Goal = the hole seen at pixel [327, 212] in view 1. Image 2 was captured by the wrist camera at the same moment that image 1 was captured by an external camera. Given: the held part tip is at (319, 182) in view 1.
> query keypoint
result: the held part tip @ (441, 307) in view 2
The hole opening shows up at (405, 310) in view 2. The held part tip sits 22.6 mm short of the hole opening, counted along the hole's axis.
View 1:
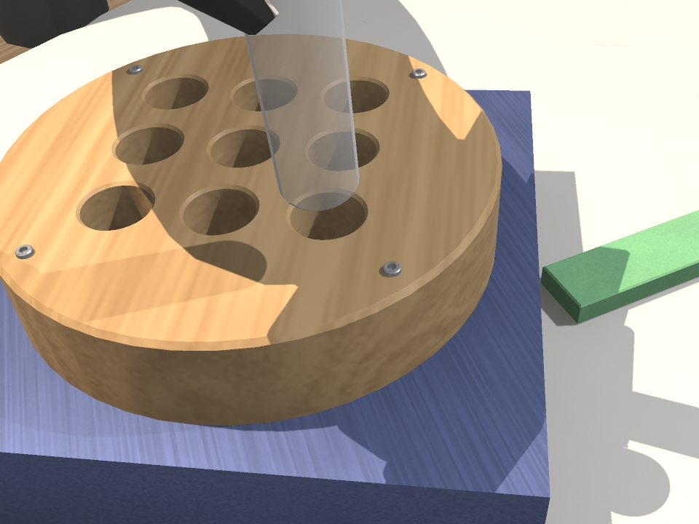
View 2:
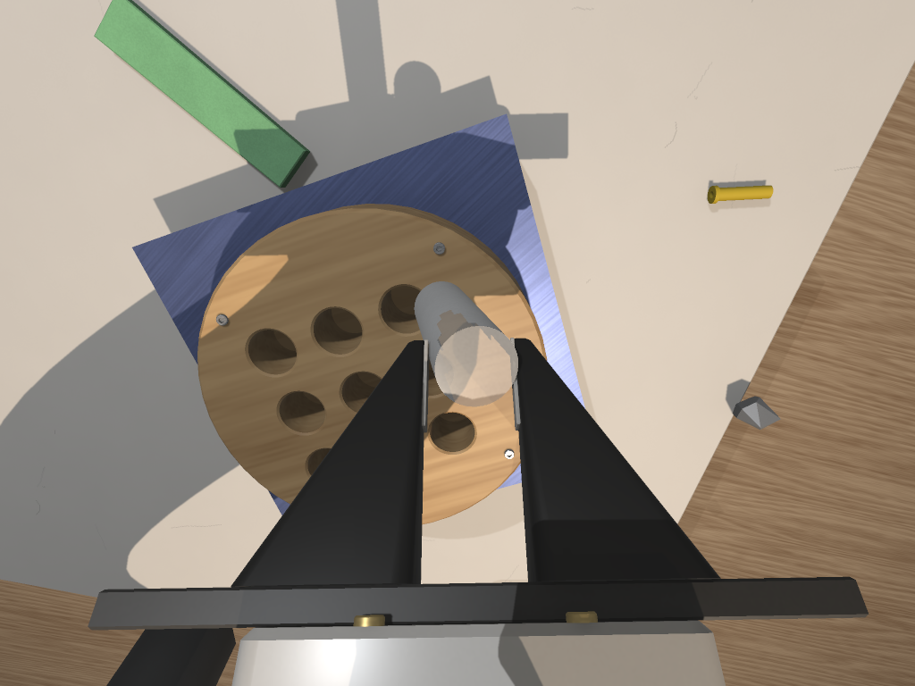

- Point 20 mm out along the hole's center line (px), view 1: (320, 148)
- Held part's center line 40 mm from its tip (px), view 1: (295, 38)
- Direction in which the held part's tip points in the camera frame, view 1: [0.08, 0.59, 0.80]
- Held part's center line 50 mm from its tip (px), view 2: (467, 351)
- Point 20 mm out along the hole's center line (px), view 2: (398, 326)
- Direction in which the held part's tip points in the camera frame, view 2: [-0.17, -0.28, 0.95]
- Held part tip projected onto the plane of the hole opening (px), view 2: (444, 291)
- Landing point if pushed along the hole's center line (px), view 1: (326, 257)

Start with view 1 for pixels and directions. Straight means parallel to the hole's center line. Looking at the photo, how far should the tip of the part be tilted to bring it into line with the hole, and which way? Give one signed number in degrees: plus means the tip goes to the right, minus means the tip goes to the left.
-2.1°

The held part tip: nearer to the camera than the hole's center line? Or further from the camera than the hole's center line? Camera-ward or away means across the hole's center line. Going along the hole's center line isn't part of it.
Nearer

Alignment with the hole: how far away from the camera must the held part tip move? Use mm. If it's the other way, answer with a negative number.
16.9

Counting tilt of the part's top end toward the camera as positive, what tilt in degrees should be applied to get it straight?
-10.4°

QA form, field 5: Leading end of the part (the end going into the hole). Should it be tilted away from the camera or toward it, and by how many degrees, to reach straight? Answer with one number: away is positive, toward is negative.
-10.4°

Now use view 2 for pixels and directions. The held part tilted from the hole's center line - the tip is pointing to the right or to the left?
Left
